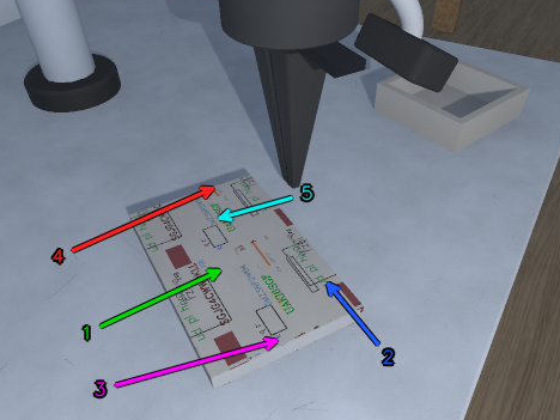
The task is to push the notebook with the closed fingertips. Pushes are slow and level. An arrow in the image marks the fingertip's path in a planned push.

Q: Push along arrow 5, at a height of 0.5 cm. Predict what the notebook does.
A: It slides, and turns counterclockwise by about 20° (seen from above).

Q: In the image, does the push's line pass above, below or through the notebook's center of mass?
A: Above it

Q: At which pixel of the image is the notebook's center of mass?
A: (235, 263)
